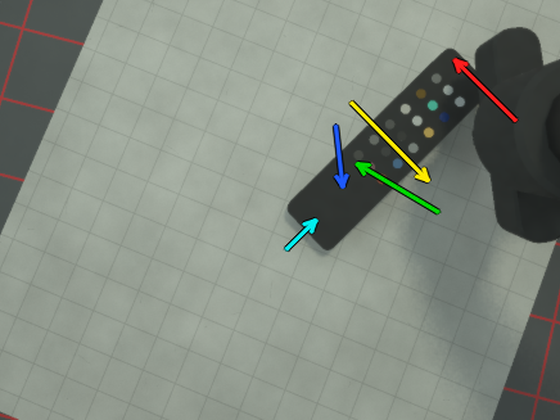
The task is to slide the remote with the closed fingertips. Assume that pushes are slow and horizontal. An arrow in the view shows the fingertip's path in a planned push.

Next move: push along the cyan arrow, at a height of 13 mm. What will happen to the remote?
It slides along with almost no turn.
